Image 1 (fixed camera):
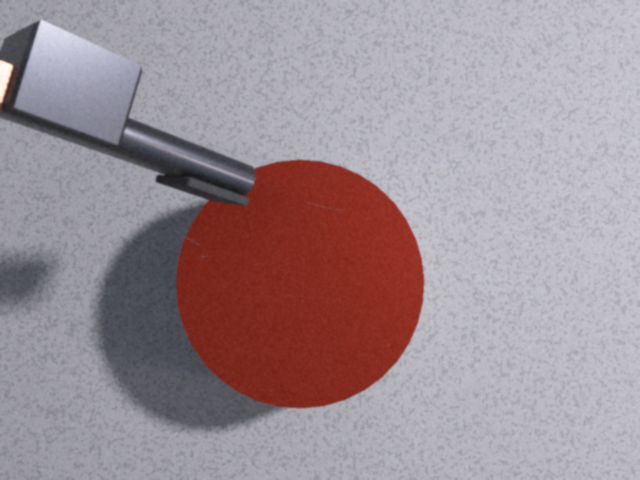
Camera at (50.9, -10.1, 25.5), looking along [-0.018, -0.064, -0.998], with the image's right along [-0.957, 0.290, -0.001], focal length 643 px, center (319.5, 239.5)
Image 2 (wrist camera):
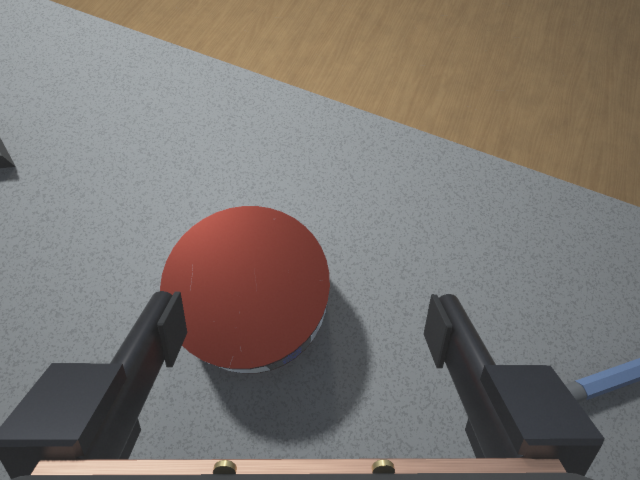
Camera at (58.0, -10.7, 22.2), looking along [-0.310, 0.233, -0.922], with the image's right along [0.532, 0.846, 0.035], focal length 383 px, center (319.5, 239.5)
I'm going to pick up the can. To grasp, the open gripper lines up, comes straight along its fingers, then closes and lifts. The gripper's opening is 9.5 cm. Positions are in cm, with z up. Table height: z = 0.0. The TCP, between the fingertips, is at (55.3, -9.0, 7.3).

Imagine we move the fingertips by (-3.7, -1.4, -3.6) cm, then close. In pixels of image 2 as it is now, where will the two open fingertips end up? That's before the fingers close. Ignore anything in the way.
(147, 279) and (338, 281)

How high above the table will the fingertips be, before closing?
3.6 cm

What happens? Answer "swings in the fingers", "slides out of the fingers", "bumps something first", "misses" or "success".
success

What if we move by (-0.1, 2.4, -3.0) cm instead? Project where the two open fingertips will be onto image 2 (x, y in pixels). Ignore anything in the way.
(248, 297) and (446, 299)

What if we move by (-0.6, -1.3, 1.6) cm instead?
(129, 306) and (399, 308)
